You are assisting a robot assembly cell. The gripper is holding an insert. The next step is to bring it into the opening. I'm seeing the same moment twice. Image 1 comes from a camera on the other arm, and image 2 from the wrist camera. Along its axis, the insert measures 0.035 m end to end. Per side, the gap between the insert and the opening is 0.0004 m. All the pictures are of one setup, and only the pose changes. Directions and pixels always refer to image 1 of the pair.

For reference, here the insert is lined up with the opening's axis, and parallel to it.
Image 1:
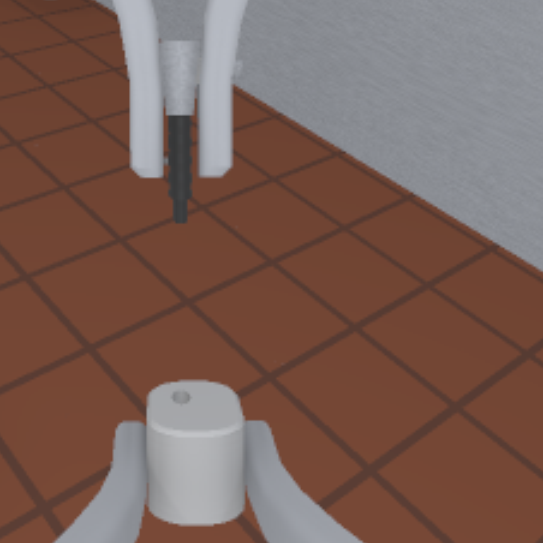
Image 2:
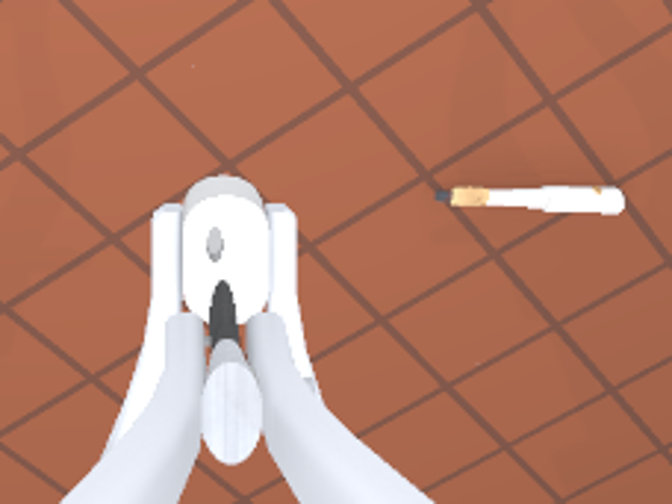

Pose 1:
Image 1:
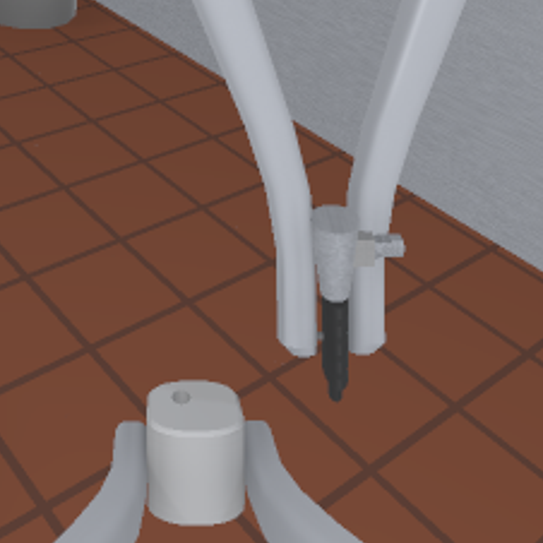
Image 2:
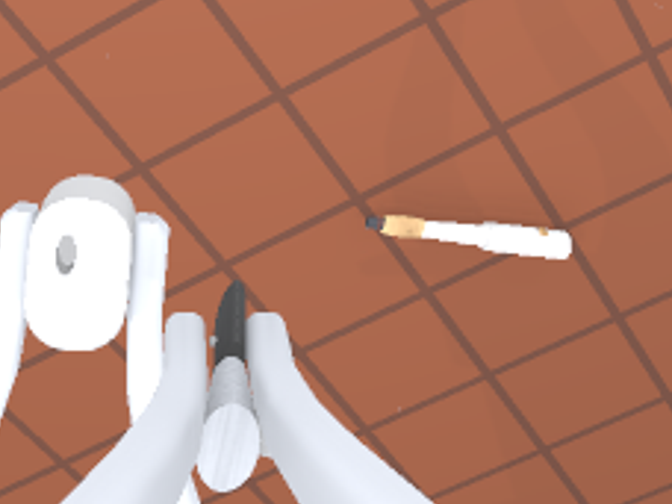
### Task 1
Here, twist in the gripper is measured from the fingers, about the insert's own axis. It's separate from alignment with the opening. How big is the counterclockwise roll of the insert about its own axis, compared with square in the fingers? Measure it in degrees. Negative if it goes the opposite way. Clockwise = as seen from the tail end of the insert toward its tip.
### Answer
-10
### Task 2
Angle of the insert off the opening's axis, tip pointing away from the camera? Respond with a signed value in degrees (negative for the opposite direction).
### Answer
+12
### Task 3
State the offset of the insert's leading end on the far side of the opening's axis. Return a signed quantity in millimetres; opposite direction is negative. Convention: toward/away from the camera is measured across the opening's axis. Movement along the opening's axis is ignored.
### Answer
-1.3

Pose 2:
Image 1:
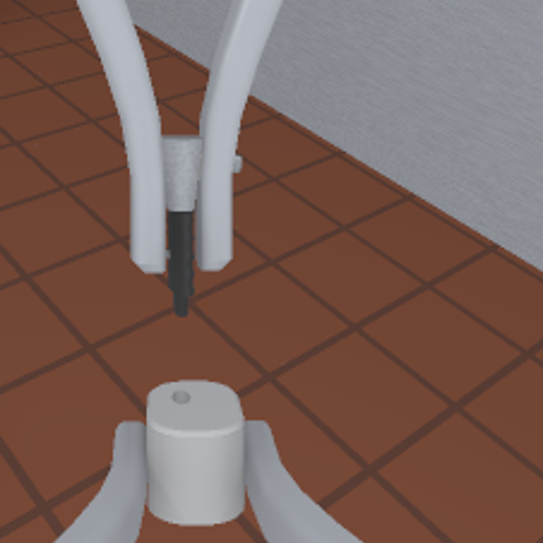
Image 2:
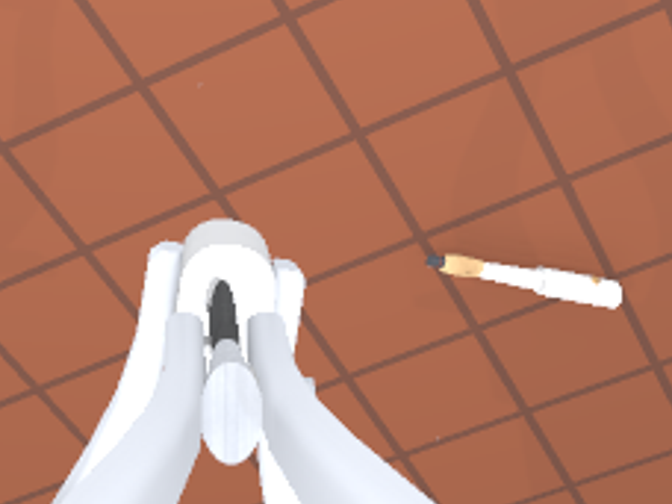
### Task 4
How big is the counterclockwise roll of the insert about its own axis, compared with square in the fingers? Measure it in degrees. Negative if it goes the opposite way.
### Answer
0
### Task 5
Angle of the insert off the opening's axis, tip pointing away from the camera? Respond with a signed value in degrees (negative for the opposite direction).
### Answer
0
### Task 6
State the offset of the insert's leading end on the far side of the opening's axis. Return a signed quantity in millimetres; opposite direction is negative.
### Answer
+3.3

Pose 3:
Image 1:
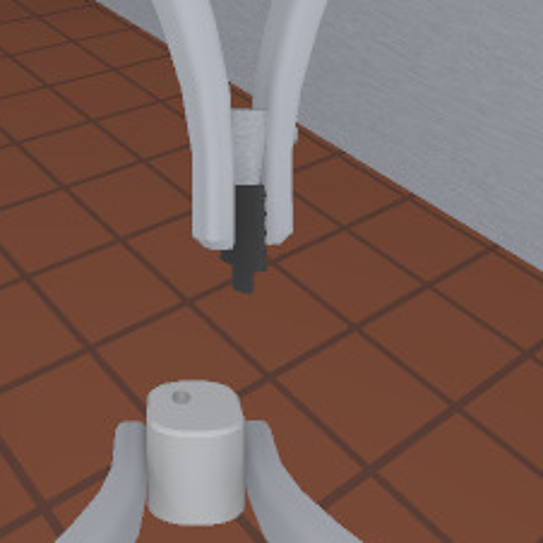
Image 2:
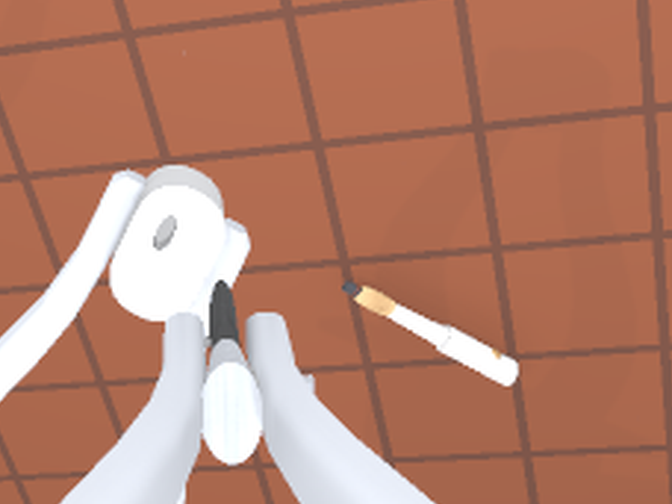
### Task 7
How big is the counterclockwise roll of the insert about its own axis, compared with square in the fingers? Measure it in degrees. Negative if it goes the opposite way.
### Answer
+2
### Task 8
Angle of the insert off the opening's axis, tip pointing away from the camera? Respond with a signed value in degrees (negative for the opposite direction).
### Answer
0
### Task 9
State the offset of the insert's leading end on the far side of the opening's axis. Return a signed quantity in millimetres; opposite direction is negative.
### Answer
-0.8

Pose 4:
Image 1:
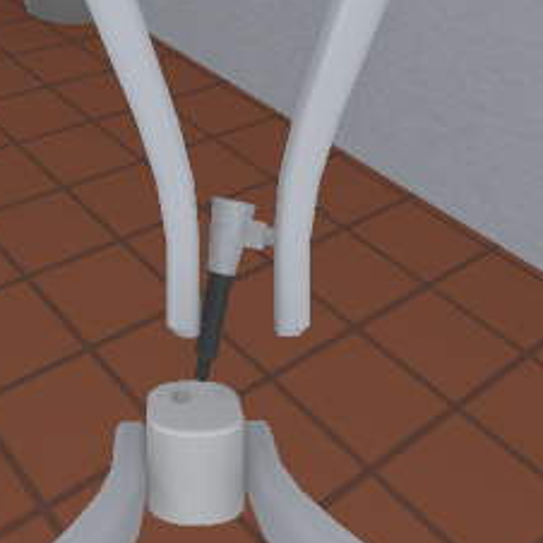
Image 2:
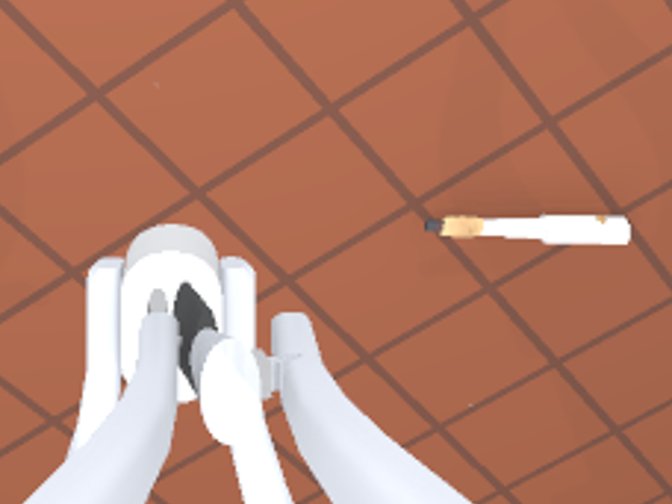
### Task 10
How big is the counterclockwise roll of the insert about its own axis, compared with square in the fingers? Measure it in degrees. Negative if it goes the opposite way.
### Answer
+1
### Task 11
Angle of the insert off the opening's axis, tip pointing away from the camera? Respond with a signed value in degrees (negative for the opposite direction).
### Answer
-7
